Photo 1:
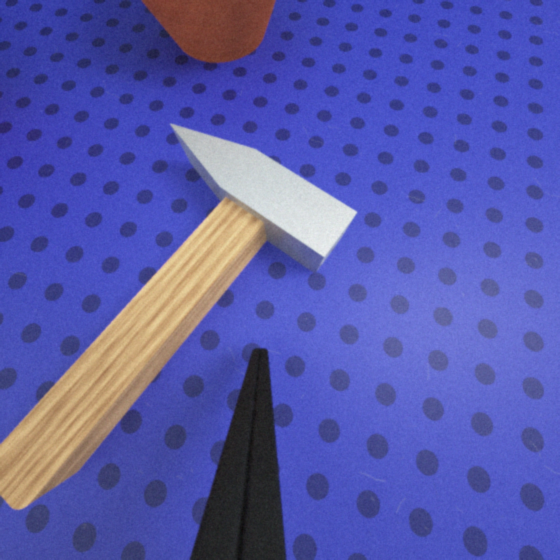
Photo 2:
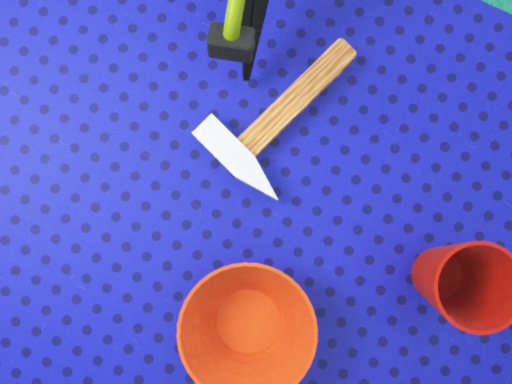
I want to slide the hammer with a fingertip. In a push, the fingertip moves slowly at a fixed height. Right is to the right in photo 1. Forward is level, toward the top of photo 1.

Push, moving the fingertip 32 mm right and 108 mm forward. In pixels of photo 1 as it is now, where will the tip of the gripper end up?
(316, 167)

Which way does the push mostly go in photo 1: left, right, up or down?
up

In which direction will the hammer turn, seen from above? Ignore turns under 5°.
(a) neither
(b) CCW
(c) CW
b
